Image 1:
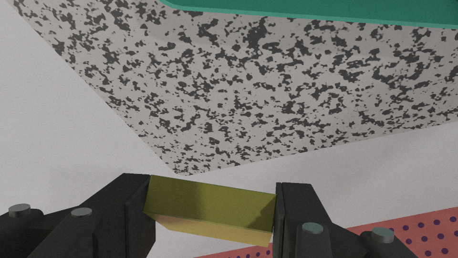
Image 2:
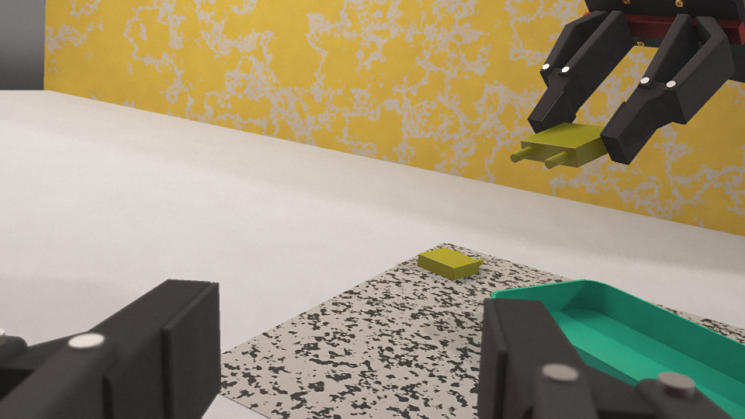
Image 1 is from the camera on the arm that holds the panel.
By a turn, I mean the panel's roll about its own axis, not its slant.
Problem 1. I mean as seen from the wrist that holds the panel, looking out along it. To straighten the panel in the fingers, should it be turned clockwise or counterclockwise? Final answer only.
Counterclockwise
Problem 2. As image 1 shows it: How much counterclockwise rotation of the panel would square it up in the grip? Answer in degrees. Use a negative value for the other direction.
6
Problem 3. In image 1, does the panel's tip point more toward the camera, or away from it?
Away
